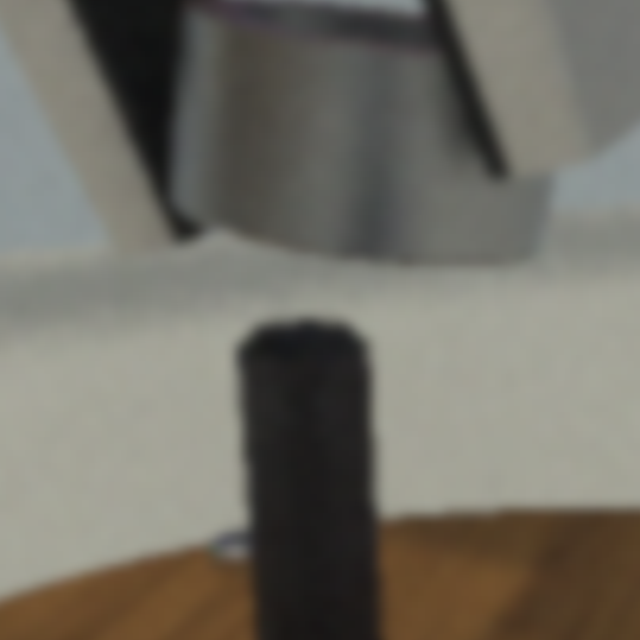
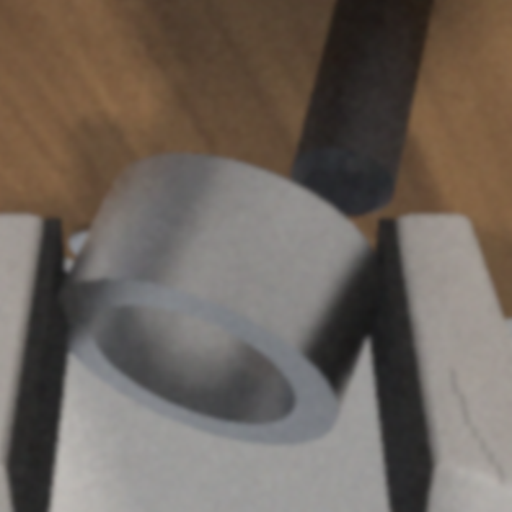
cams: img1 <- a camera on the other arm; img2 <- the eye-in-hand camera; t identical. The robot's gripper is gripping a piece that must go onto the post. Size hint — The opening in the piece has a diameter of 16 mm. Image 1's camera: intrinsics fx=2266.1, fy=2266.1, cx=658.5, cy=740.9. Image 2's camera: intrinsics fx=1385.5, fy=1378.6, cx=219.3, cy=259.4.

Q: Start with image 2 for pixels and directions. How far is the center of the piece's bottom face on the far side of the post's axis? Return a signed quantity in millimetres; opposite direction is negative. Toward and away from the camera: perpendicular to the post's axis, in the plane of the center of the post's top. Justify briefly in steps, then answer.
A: Image 2: leading end at (245, 243), post at (339, 193)
Image 1: leading end at (361, 223), post at (302, 328)
Let g be the gap along the axis, d the offset away from image 2's camera, and s the offset to the right in image 2
s ≈ -6.1 mm
In image 2 it looks 5.3 mm out along the axis: 0.8 g + 0.6 d + 0.02 s = 5.3
In image 1 it looks 3.8 mm across the axis (right is positive): 0.74 d - 0.67 s = 3.8
Solving: g = 7.1 mm, d = -0.4 mm
Answer: -0.4
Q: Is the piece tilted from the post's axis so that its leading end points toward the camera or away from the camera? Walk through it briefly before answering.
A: If it were straight, the piece would be seen about 56° from end-on
It's seen about 61° from end-on
Its tail end leans 61 - 56 = 5° away from the camera, so its leading end points toward the camera
Answer: Toward
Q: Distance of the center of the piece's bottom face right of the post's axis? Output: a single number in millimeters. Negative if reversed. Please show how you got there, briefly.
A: Leading end at (245, 243), post at (339, 193)
Gap along the axis ≈ 7.1 mm
Pushed straight on, it lands at (265, 171)
Its miss has a component of 77.2 px left
Scale that way ≈ 12.6 px/mm
Offset = 77.2 / 12.6 = 6.1 mm
Answer: -6.1
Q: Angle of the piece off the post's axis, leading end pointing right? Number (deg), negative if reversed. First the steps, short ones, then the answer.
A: Leading end at (245, 243)
10 mm back along its center line: (198, 352)
If it were straight, that would be at (215, 352)
The difference has a component of 16.9 px left
At about 13.7 px/mm, that's 16.9 / 13.7 = 1.2 mm
Its tail end leans asin(1.2 / 10) = 7° that way, so its leading end points right
Answer: 7
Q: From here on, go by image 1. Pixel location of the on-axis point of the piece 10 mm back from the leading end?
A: (377, 51)
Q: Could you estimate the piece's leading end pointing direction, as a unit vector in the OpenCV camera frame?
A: [-0.14, 0.91, 0.38]
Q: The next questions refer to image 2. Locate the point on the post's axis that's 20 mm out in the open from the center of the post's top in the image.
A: (288, 409)
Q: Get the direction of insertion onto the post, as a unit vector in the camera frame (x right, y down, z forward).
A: [0.23, -0.80, 0.55]
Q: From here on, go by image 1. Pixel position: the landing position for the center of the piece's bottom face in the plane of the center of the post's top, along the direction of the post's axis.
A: (366, 341)
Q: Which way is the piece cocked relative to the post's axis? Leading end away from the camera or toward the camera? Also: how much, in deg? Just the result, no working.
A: 2 degrees away
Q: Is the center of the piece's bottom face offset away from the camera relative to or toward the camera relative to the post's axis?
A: Toward
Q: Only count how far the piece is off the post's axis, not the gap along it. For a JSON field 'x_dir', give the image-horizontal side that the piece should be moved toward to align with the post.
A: left
